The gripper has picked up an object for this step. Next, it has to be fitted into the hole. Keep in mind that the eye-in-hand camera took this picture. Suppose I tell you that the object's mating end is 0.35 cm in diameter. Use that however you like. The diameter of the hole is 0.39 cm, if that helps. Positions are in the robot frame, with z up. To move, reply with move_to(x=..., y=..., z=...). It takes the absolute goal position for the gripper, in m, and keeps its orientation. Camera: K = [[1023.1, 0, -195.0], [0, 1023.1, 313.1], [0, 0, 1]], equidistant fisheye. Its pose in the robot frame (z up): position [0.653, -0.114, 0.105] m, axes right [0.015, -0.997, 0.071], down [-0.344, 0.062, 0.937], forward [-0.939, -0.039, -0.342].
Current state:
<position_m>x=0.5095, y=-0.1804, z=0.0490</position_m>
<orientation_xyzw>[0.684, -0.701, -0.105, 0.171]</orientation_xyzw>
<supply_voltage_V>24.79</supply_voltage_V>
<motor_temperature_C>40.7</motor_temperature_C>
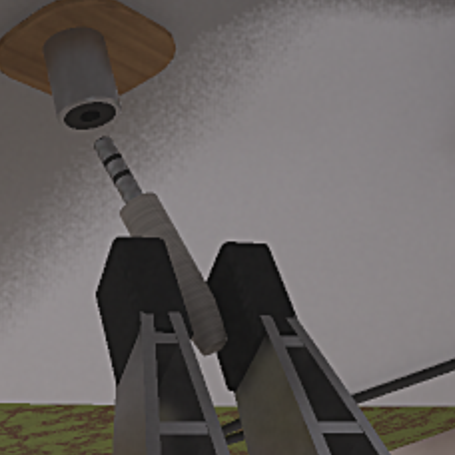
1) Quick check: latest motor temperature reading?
40.7 C

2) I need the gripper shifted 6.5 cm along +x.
move_to(x=0.5745, y=-0.1804, z=0.0490)

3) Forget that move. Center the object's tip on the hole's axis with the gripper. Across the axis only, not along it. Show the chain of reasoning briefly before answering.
Now at x=0.5095, y=-0.1804, z=0.0490
Move by x=-0.0013, y=0.0005, z=0.0000
x: 0.5095 - 0.0013 = 0.5082
y: -0.1804 + 0.0005 = -0.1799
z: 0.0490 + 0.0000 = 0.0490
Answer: move_to(x=0.5082, y=-0.1799, z=0.0490)
